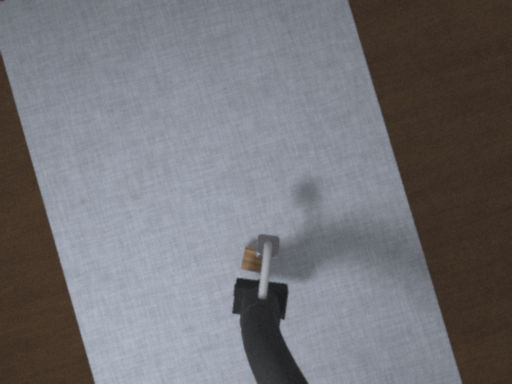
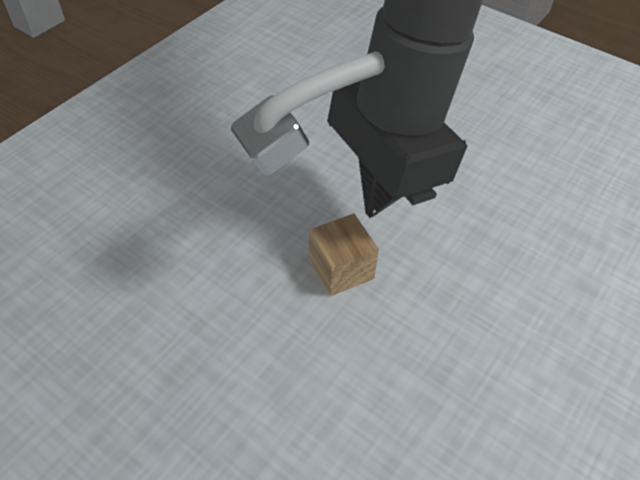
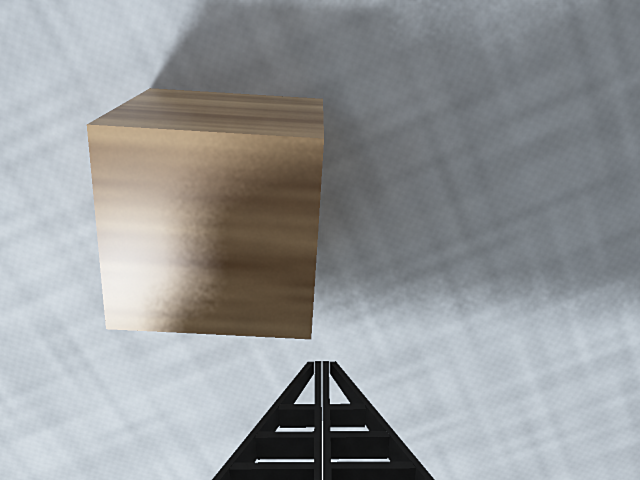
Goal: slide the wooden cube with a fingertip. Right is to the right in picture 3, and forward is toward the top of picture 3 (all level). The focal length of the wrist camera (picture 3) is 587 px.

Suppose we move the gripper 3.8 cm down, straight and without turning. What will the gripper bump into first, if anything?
The table

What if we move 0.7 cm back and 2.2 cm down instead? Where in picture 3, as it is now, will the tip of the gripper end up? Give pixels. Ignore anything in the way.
(321, 341)
